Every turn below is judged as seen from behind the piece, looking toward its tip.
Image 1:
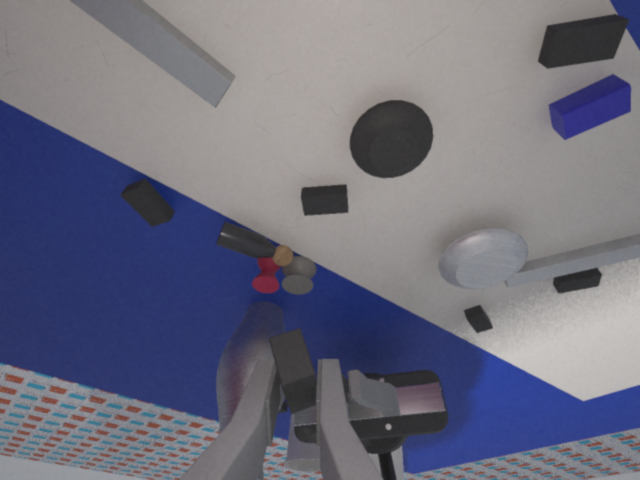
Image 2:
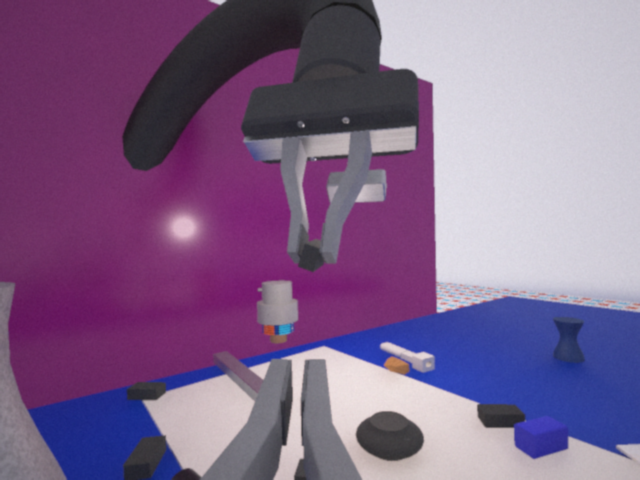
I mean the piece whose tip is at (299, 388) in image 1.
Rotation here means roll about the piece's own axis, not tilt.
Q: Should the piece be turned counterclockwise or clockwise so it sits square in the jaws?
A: Clockwise
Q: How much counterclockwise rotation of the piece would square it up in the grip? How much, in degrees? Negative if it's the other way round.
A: -20
